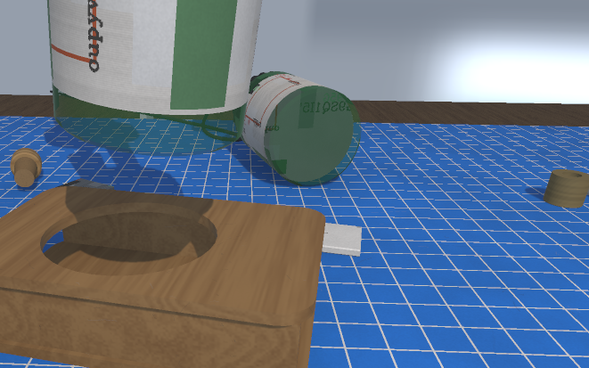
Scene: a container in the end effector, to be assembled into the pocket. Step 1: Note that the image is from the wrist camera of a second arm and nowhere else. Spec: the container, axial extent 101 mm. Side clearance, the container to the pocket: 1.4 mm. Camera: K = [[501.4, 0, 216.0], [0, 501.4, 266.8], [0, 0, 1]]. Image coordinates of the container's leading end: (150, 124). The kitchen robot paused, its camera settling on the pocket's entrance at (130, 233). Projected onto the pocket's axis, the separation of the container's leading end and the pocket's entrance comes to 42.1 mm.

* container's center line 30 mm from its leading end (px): (155, 32)
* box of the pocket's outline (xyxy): [40, 202, 216, 275]
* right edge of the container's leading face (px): (234, 129)
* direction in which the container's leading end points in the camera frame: [-0.12, 0.84, 0.54]
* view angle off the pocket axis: 66°
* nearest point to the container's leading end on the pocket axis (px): (122, 124)
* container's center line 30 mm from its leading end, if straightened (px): (145, 30)
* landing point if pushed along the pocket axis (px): (156, 232)
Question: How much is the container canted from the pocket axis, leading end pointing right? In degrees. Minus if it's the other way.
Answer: -5
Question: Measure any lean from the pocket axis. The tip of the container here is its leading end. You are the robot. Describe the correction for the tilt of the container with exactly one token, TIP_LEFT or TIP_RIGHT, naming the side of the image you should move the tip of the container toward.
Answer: TIP_RIGHT
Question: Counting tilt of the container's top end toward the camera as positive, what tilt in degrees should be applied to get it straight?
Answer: -5°
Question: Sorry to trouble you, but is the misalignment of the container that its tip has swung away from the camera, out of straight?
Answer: Yes
